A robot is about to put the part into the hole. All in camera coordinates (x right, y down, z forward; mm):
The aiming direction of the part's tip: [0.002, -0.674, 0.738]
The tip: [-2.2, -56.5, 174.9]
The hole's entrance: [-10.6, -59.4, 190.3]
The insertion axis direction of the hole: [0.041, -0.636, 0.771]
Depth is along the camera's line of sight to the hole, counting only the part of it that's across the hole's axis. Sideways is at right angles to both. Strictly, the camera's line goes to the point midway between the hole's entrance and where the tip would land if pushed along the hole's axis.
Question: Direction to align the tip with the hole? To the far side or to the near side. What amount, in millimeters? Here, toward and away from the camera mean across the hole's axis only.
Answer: 9 mm to the far side
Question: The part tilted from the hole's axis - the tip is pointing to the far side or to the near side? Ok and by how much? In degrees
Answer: 2 degrees to the near side
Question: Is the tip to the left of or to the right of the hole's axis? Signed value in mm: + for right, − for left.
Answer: 7
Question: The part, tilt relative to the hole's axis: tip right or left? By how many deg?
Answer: 3 degrees left
